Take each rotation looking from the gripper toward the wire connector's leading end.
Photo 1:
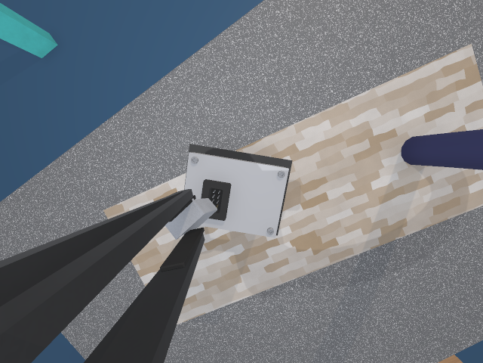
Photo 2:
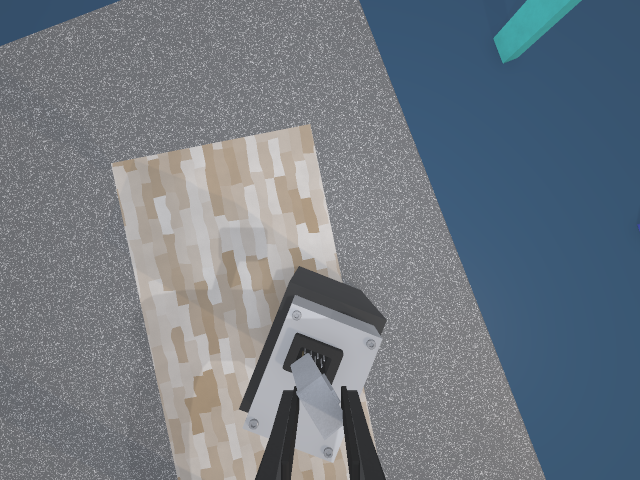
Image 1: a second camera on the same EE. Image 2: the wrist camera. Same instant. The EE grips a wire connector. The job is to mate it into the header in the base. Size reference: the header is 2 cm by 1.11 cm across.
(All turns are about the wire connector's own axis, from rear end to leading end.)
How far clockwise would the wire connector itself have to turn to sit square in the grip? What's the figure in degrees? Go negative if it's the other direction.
31
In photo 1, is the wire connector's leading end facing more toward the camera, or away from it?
away
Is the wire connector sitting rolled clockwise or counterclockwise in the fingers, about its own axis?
counterclockwise
